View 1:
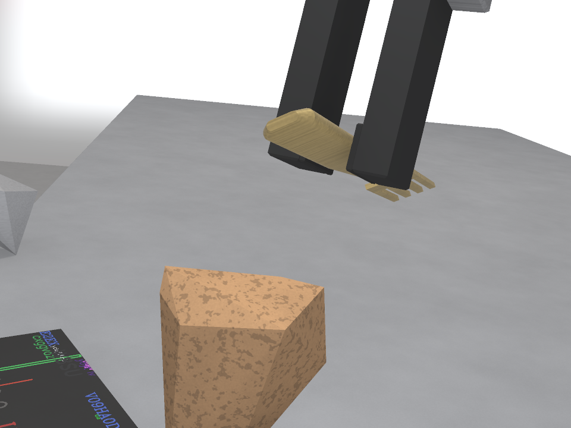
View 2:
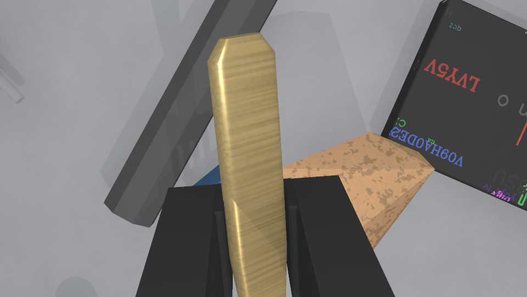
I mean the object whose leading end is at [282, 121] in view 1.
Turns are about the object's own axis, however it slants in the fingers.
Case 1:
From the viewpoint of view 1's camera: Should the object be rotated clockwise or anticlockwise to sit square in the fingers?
clockwise
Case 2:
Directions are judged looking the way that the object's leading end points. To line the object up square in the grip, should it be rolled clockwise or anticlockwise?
anticlockwise
